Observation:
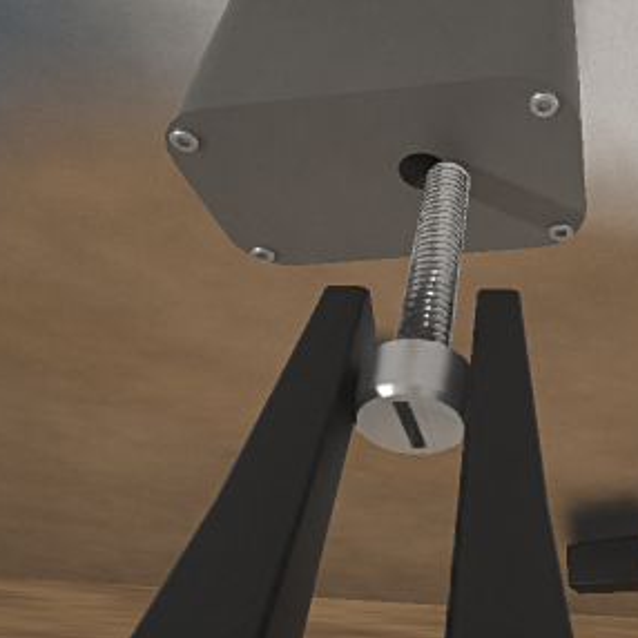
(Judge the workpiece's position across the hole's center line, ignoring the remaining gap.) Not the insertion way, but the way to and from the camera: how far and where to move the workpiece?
1.1 mm farther from the camera
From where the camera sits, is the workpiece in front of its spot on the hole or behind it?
in front
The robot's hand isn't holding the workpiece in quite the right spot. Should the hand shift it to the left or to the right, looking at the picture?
It should shift it to the left.
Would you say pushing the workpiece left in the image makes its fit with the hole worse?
No
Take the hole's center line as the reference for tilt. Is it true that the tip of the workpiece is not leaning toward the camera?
Yes
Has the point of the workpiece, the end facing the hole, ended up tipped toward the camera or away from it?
Away from it
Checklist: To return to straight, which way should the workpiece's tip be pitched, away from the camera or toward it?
The tip should be pitched 8° toward the camera.
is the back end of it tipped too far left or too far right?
left
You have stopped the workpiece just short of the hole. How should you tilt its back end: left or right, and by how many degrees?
Right, 2°
